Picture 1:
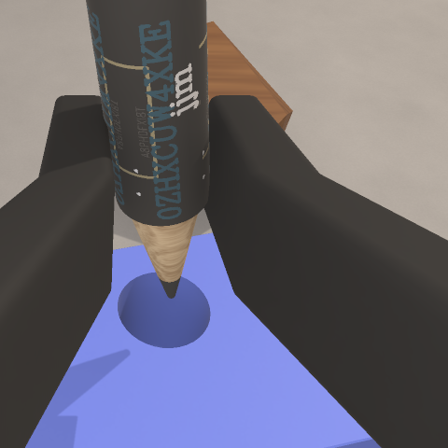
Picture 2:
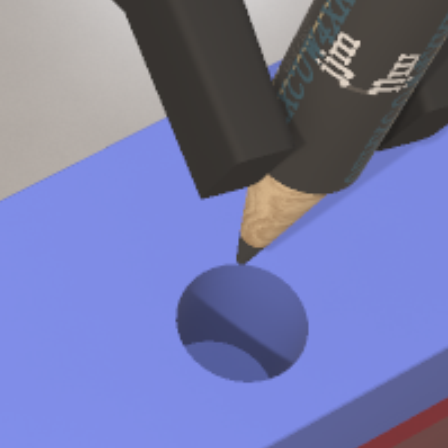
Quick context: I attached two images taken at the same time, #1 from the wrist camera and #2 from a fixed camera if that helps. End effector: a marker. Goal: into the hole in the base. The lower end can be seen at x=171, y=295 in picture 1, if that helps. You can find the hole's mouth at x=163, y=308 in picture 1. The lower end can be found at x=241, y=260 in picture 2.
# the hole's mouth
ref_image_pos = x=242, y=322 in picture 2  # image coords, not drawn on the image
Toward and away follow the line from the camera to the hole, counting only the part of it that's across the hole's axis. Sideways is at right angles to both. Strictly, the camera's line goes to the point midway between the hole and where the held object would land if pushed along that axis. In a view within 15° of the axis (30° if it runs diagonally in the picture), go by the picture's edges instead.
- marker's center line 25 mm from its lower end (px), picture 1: x=164, y=216
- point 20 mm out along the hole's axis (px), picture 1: x=172, y=250
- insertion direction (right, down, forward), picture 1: [0.00, 0.74, 0.67]
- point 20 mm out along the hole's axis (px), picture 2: x=263, y=265
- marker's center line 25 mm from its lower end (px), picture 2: x=291, y=171
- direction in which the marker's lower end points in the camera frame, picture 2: [-0.10, 0.54, 0.84]
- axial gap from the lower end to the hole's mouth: 11.8 mm
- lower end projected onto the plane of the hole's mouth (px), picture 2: x=229, y=293
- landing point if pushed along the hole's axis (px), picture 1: x=166, y=328
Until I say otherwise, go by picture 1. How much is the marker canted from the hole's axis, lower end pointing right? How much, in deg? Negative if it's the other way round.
8
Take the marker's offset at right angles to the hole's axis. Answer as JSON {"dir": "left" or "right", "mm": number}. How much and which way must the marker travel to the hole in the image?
{"dir": "left", "mm": 1.2}
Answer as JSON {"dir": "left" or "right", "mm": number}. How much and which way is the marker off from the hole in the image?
{"dir": "right", "mm": 1.2}
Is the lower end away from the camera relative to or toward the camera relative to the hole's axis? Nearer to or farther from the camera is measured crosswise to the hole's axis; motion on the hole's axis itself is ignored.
toward
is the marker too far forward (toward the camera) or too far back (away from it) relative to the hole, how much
too far forward, 5.2 mm
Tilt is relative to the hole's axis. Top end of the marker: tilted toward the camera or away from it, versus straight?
Toward
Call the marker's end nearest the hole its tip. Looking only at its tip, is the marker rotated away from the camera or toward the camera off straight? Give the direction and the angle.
Away from the camera, 3°
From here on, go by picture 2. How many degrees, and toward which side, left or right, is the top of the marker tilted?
6 degrees, right
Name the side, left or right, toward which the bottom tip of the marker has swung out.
left
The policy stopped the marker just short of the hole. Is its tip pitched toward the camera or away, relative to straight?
Its tip is pitched toward the camera.
